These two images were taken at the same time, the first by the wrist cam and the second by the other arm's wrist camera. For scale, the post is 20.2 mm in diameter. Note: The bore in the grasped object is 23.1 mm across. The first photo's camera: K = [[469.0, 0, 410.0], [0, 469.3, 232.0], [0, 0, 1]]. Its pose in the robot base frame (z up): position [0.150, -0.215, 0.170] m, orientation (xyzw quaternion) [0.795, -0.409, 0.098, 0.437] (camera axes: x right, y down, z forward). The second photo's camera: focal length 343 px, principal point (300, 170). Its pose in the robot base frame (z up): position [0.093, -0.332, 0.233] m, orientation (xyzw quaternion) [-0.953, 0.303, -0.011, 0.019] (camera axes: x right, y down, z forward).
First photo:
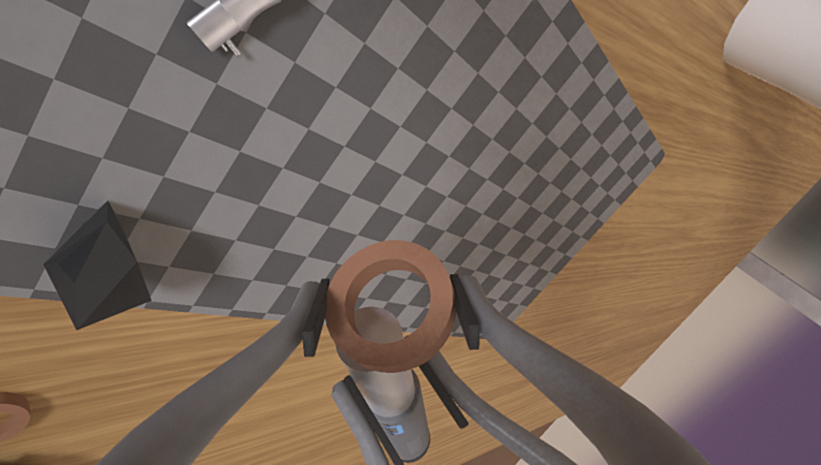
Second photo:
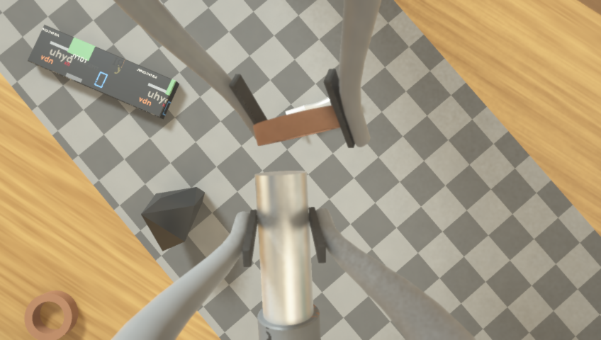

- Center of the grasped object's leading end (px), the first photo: (394, 308)
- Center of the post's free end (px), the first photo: (368, 337)
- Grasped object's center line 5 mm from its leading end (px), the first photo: (389, 302)
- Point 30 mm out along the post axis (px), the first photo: (350, 292)
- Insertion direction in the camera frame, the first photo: [0.07, 0.56, 0.83]
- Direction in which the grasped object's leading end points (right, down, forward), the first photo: [0.22, 0.46, 0.86]
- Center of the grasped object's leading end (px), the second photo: (302, 136)
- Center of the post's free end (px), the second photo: (280, 173)
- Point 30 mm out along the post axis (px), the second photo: (276, 94)
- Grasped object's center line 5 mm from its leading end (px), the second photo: (299, 123)
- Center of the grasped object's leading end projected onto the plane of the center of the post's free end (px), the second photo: (304, 172)
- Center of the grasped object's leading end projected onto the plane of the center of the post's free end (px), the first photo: (398, 328)
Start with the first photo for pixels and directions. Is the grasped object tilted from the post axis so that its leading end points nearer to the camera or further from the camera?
Further
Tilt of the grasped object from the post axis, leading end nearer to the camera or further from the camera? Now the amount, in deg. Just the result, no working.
2° further
